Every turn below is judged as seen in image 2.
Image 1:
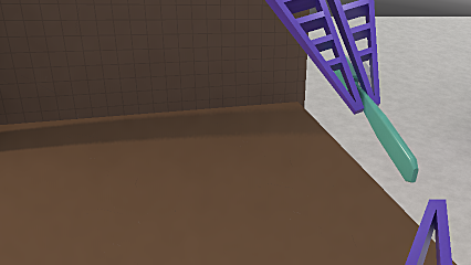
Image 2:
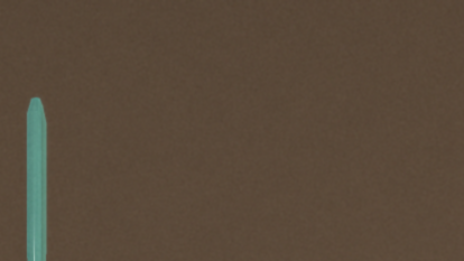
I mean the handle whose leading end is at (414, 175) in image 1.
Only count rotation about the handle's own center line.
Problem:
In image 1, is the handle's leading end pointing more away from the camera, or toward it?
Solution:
Toward

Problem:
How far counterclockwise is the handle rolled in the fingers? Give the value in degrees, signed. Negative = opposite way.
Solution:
18
